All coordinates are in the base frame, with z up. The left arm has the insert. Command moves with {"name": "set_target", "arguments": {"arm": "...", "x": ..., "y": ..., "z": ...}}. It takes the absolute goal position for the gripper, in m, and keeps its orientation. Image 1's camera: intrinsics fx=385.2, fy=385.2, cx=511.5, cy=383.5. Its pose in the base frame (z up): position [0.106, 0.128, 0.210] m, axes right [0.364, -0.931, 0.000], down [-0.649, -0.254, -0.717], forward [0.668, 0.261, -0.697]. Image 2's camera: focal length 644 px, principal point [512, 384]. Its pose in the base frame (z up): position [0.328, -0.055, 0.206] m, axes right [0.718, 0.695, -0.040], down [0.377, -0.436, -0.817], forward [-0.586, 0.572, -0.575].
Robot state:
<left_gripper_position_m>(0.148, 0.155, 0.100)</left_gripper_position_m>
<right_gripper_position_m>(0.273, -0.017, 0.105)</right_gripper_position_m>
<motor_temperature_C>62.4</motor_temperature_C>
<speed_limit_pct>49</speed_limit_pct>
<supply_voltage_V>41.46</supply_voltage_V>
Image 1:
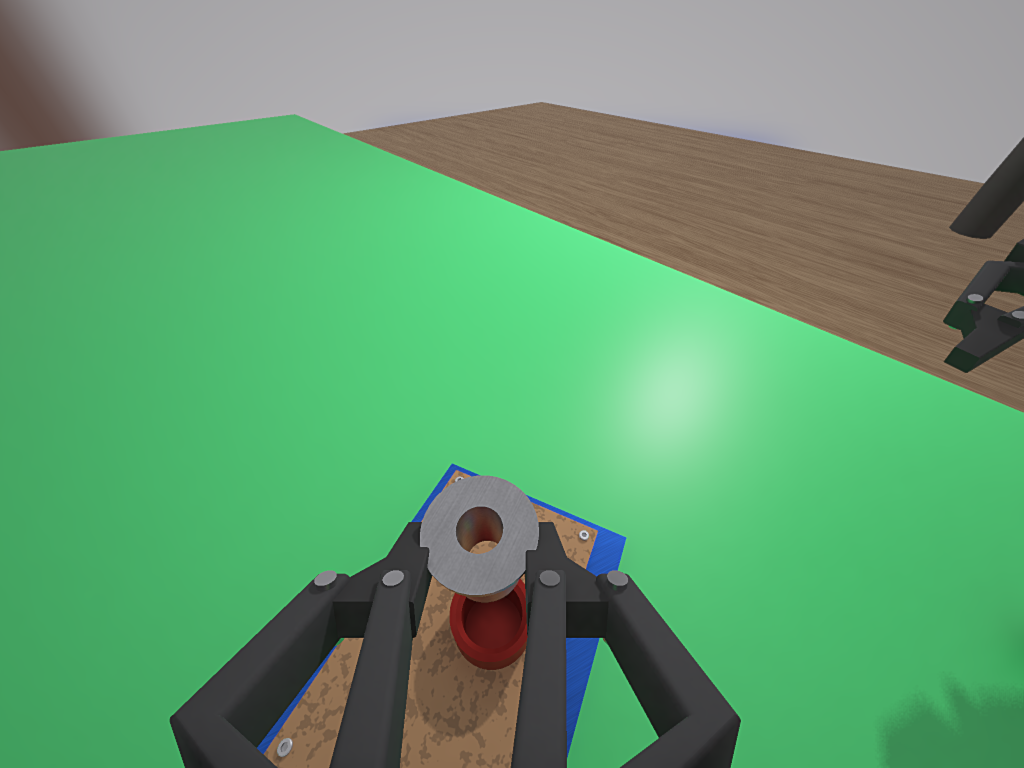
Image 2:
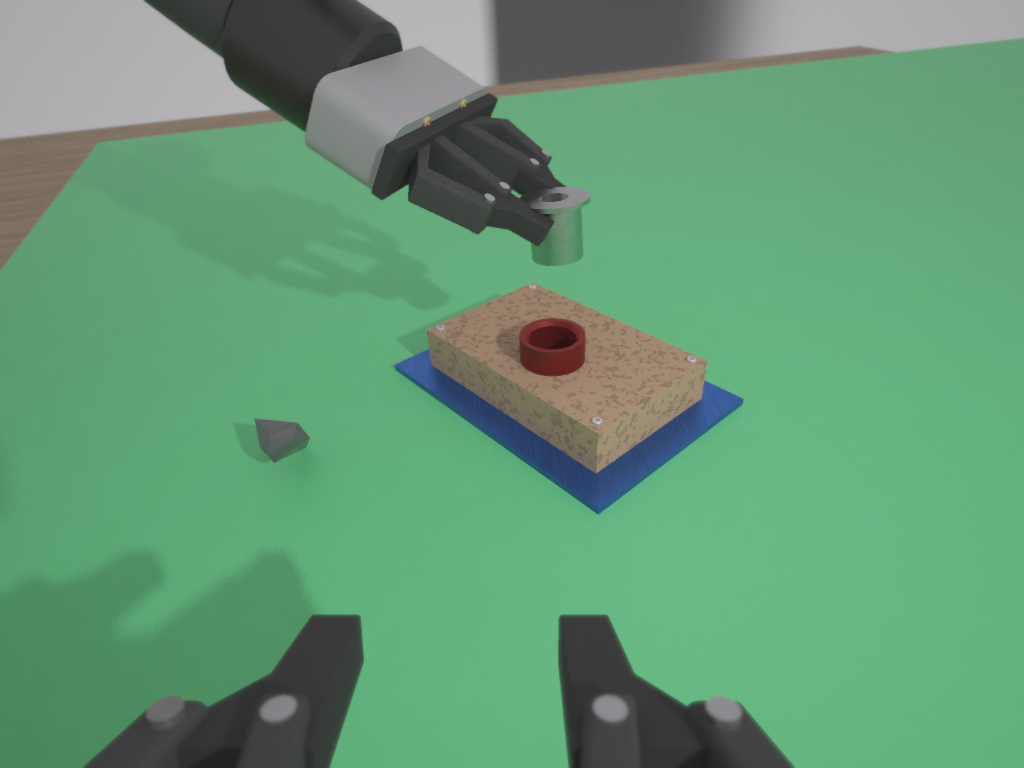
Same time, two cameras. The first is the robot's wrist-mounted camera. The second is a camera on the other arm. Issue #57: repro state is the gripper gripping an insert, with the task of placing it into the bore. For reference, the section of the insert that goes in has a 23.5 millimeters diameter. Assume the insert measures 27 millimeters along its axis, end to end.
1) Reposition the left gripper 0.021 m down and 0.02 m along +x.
{"name": "set_target", "arguments": {"arm": "left", "x": 0.168, "y": 0.155, "z": 0.079}}

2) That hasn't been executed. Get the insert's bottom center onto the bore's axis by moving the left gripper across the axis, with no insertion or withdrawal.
{"name": "set_target", "arguments": {"arm": "left", "x": 0.145, "y": 0.154, "z": 0.100}}
